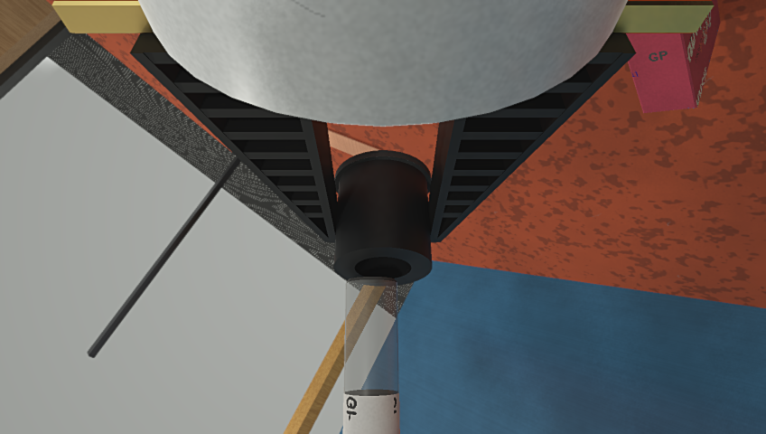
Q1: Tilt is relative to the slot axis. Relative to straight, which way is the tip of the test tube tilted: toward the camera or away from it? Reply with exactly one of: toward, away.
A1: toward
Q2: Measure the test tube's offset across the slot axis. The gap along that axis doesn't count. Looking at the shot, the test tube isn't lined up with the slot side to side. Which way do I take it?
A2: Right
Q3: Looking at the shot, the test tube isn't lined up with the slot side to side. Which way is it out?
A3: Left
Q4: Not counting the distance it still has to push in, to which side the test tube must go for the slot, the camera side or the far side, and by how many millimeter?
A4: To the camera side, 3.6 mm.
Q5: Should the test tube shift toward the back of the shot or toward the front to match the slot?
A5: Toward the front
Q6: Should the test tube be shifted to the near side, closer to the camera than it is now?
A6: Yes
